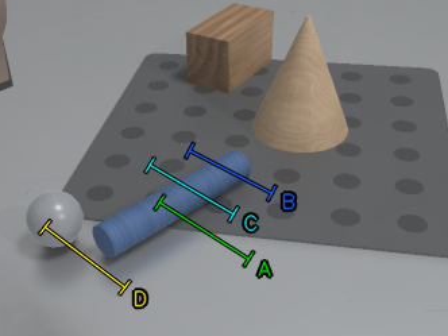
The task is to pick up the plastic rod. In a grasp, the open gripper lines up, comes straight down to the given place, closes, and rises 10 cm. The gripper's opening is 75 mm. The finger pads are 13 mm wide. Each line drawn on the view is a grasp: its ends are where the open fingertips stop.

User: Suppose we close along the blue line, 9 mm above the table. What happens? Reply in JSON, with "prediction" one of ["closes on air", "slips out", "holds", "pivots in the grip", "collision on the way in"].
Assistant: {"prediction": "holds"}
